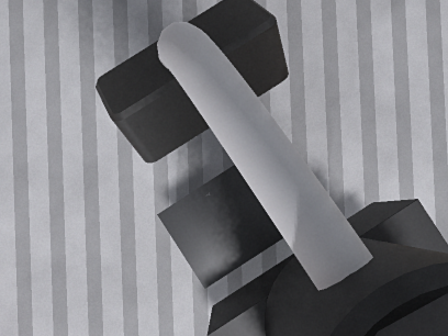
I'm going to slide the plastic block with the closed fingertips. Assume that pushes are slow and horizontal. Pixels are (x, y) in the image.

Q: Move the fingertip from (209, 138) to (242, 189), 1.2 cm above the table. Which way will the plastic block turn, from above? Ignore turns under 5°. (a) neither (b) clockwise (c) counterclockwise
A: b
